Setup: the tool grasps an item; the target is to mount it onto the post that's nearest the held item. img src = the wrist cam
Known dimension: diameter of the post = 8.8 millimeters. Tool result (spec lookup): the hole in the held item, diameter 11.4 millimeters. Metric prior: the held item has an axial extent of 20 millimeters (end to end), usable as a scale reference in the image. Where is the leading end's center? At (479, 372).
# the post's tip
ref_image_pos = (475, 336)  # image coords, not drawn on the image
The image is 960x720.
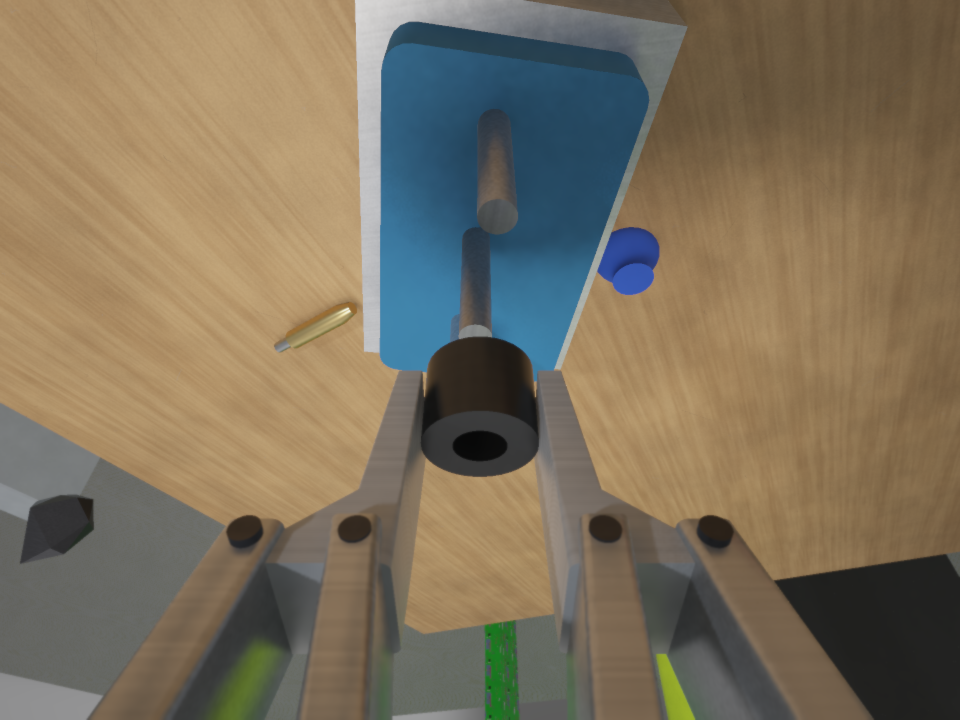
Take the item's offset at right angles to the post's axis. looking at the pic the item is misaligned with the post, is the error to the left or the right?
to the right
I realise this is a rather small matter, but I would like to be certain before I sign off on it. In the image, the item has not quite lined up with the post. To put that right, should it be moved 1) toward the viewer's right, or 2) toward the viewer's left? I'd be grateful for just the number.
2
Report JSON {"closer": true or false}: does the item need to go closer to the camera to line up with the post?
{"closer": false}
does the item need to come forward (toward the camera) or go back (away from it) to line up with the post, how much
back, 8.6 mm
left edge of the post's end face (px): (458, 336)
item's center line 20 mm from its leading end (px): (480, 446)
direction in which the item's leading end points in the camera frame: [0.00, -0.74, 0.67]
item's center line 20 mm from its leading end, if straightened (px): (480, 446)
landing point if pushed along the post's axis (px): (479, 312)
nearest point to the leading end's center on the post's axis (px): (474, 396)
